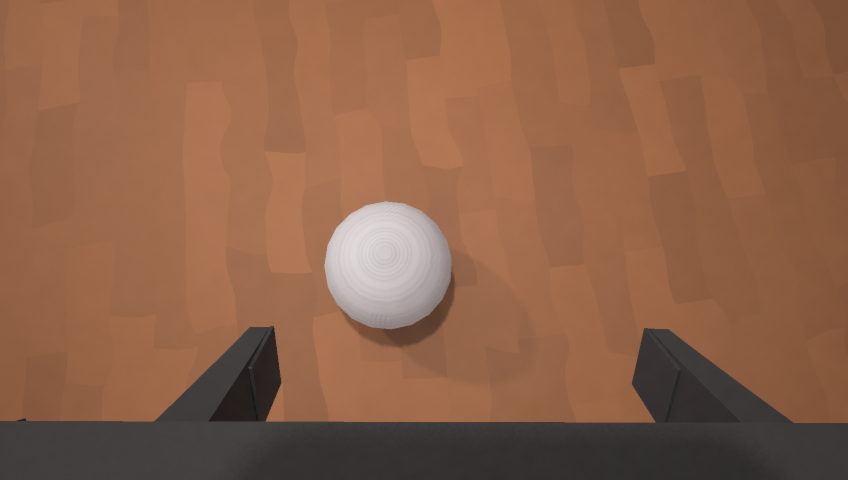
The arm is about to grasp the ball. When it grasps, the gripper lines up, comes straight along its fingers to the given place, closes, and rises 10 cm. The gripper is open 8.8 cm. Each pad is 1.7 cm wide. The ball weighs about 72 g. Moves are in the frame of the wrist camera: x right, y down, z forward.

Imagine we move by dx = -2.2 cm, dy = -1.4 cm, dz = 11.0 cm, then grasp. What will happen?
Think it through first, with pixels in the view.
Open fingertips: [302, 268] and [486, 269]
Their height above the table: 3.4 cm
Way in: clear.
The fingers overlap it by 2.6 cm from their tips.
Width at the pads: 6.0 cm
Once gripped, the pads press on it about 10° from head-on.
Weight: about 72 g
Center of mass: [388, 265]
The pads can hold that.
Answer: It's held firmly, and lifts cleanly.

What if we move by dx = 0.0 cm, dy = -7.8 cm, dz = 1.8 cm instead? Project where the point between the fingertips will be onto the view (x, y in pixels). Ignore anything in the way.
[453, 63]

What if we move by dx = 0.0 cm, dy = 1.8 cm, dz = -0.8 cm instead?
[461, 445]
